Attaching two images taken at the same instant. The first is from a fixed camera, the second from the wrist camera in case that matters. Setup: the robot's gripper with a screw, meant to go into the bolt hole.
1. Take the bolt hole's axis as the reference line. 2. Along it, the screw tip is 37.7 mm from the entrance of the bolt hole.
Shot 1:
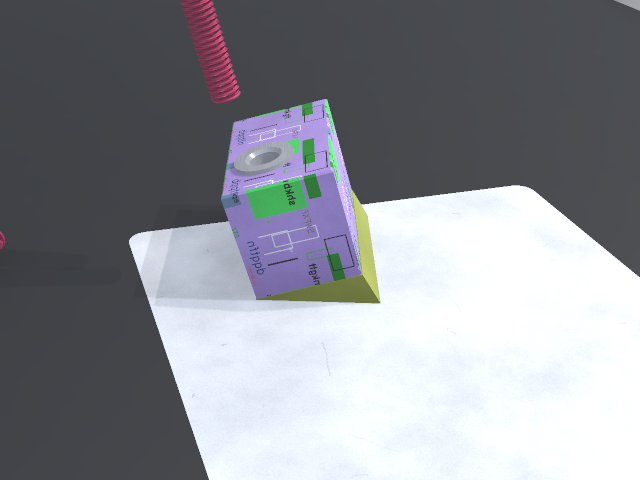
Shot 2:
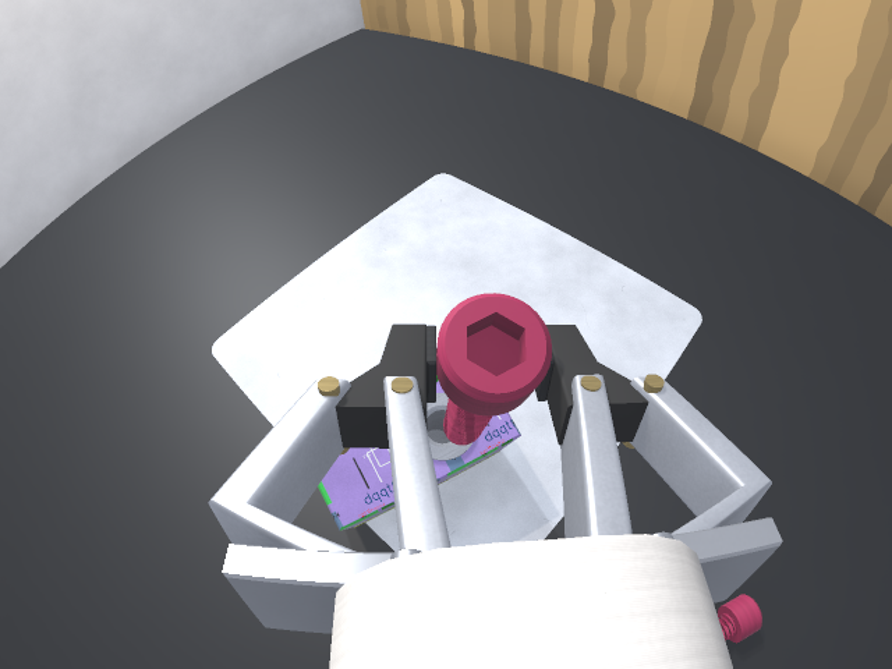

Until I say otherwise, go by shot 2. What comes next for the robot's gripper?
Shift the screw 5.8 mm left and 6.9 mm up in the image. Then slide it straight in.
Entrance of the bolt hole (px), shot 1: [263, 156]
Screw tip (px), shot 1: [226, 97]
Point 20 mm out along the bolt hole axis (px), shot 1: [252, 122]
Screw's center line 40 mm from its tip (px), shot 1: [203, 23]
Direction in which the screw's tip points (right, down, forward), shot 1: [0.24, 0.85, 0.47]
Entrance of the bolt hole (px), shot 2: [442, 425]
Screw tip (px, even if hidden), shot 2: [462, 427]
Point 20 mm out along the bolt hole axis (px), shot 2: [445, 418]
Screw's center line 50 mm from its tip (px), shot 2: [473, 400]
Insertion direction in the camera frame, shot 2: [-0.07, 0.35, 0.94]
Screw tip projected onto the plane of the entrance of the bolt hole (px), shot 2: [454, 440]
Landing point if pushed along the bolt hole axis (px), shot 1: [247, 161]
